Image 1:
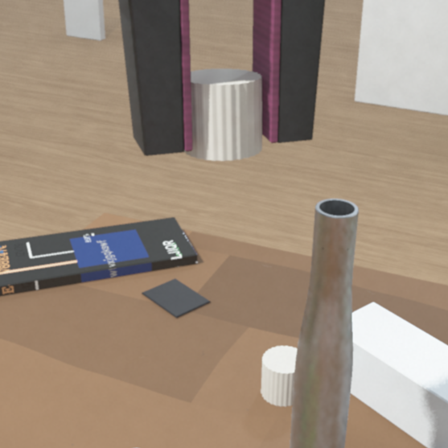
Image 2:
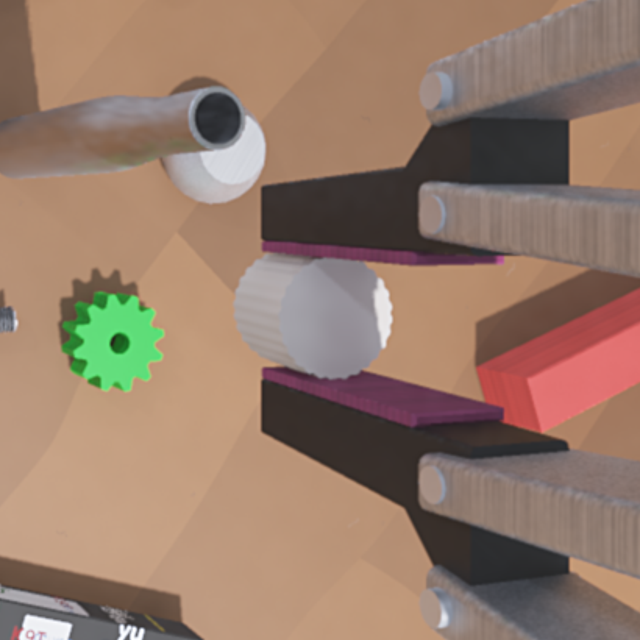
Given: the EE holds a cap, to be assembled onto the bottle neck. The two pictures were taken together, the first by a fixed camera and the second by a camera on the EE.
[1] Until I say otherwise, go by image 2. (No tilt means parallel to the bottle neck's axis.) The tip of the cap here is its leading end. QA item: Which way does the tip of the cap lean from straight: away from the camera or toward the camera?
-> The tip leans 5.5° away from the camera.
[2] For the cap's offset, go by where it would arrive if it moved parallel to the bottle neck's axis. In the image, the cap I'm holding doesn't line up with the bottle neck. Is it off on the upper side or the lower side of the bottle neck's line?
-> lower
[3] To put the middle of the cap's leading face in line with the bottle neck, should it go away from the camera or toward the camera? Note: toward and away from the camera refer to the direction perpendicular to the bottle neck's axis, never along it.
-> toward
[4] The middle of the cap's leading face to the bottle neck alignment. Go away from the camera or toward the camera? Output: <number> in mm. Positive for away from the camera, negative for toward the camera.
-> -2
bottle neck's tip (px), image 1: (337, 207)
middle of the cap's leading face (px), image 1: (222, 148)
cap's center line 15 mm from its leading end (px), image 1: (221, 88)
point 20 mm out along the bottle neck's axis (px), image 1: (342, 140)
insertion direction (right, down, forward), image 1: [-0.05, 0.89, 0.45]
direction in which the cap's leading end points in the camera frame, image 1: [-0.01, 0.93, 0.37]
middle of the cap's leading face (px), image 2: (286, 306)
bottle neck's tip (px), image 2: (218, 118)
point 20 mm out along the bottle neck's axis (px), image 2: (272, 110)
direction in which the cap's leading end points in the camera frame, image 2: [-0.26, 0.00, 0.97]
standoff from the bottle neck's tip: 22 mm
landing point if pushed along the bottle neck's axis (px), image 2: (226, 296)
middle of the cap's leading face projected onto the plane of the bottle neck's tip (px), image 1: (222, 226)
